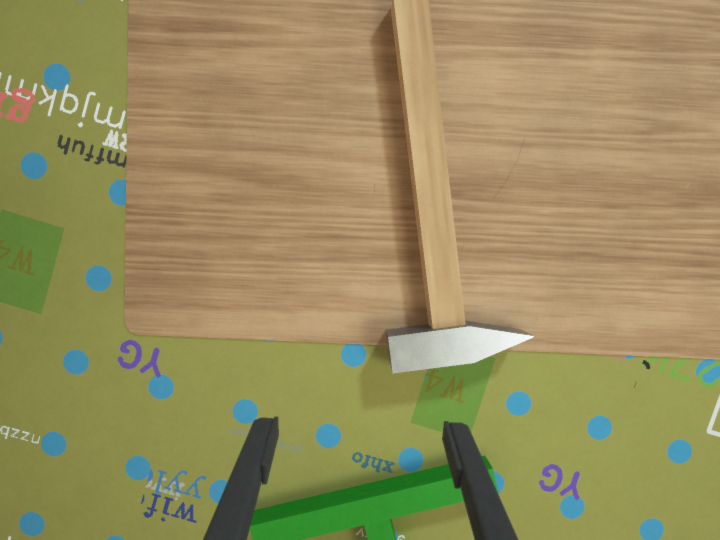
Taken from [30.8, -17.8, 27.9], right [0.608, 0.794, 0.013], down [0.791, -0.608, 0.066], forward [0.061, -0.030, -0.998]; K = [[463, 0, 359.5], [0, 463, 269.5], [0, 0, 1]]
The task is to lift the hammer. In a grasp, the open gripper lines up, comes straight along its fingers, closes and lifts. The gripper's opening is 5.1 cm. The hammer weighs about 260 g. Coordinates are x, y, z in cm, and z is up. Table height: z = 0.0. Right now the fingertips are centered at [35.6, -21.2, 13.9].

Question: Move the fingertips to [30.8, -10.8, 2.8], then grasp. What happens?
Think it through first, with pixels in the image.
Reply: Open fingertips: [410, 158] and [505, 161]
Their height above the table: 2.8 cm
Way in: clear.
Between the pads: nothing. They close 1.2 cm short of it.
Answer: The fingers miss it, and close on air.
